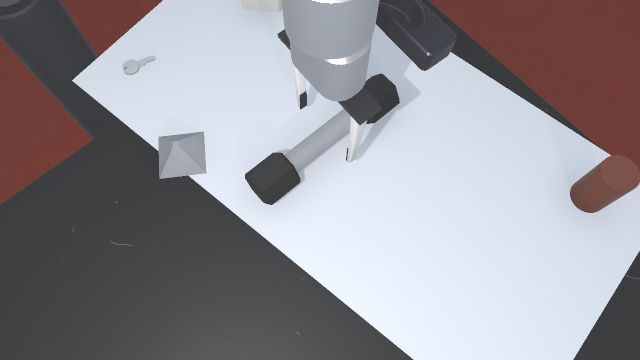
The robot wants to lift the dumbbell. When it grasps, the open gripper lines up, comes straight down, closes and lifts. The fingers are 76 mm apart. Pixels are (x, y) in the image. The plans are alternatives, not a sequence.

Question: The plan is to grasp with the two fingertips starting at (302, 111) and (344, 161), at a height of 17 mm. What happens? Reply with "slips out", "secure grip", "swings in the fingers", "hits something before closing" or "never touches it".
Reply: secure grip

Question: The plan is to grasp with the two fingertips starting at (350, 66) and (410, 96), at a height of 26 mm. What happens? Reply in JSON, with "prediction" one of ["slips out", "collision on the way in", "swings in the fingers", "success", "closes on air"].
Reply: {"prediction": "slips out"}

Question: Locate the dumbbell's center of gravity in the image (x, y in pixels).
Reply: (324, 137)

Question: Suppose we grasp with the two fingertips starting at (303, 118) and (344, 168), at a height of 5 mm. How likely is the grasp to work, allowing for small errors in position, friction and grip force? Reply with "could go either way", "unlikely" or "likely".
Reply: likely

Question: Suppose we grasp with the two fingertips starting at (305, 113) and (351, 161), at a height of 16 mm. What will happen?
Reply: It's held firmly, and lifts cleanly.

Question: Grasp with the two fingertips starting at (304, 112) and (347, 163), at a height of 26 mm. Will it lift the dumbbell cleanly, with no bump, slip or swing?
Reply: No.

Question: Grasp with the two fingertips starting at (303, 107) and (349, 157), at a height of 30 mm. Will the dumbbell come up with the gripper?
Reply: No

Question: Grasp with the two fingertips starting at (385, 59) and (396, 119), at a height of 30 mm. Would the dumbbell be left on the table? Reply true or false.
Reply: true

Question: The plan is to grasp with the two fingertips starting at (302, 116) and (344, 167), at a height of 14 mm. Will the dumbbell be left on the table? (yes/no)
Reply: no

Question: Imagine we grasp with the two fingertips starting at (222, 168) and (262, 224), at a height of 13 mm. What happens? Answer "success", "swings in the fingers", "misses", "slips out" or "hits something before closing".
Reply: misses

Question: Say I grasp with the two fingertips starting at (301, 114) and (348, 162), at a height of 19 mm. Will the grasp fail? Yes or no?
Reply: No
